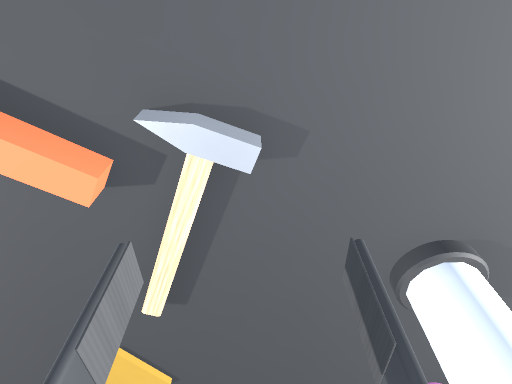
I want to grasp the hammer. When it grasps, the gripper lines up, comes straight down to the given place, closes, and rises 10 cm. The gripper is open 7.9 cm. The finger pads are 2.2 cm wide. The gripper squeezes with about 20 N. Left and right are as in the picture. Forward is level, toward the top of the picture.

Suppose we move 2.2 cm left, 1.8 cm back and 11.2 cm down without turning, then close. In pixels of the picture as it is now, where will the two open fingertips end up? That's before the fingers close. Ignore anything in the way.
(161, 166) and (272, 164)

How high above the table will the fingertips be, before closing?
3.0 cm

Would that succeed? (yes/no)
no

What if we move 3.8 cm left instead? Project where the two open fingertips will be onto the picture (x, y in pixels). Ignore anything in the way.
(38, 262) and (246, 258)

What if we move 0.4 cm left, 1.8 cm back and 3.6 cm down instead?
(160, 235) and (314, 232)

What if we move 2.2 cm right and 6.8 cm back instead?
(211, 360) and (369, 357)

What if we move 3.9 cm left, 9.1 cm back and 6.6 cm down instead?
(138, 285) and (248, 283)

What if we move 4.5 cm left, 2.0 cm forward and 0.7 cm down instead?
(7, 208) and (224, 205)

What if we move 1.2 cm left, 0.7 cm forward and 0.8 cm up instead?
(92, 265) and (320, 261)

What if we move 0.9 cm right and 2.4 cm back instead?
(170, 303) and (357, 300)

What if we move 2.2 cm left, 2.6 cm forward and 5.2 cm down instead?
(115, 144) and (281, 141)
